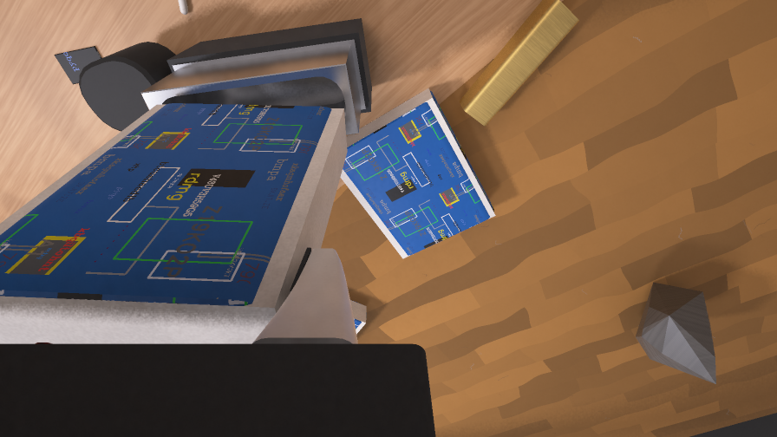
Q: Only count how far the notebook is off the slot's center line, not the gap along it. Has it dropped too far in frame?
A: Yes
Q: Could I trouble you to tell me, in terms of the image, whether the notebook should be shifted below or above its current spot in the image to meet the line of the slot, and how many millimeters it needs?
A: Above, 3.2 mm
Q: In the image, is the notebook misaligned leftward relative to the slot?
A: No
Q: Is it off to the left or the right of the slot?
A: right
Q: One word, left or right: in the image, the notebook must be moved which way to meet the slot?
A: left
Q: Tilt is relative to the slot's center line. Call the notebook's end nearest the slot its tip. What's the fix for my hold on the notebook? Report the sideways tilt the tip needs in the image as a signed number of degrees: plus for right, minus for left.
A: -4°
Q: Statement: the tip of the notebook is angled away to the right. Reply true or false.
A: true
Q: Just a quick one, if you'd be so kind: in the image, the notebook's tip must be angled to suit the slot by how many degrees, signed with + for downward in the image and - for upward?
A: +3°
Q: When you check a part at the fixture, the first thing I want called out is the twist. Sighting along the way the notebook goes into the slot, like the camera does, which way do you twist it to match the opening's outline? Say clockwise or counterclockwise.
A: counterclockwise
